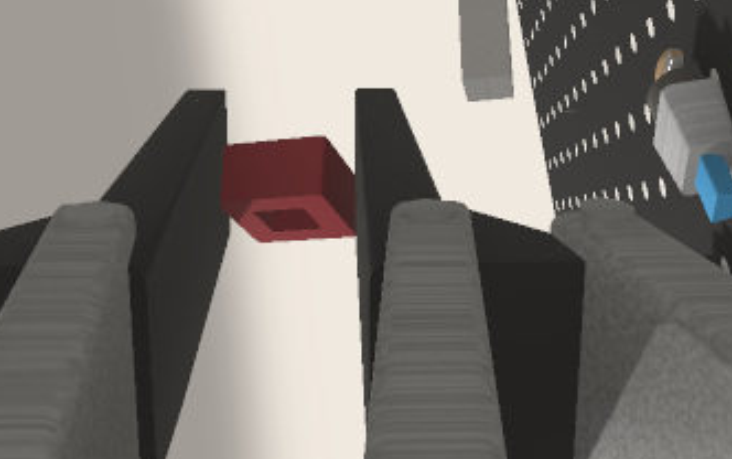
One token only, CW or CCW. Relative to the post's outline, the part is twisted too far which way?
CCW
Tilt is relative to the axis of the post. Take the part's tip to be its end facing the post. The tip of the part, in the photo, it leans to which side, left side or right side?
right
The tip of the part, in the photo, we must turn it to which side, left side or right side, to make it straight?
left
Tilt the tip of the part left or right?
Left
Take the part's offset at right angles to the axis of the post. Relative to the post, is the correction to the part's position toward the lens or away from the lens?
Toward the lens
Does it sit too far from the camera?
Yes.
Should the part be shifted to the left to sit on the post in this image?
No
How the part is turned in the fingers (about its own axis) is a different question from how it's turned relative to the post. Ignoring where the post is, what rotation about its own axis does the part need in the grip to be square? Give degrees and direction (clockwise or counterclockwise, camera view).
19° clockwise
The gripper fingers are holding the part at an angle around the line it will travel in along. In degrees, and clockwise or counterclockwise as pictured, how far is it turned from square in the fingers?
19 degrees, counterclockwise
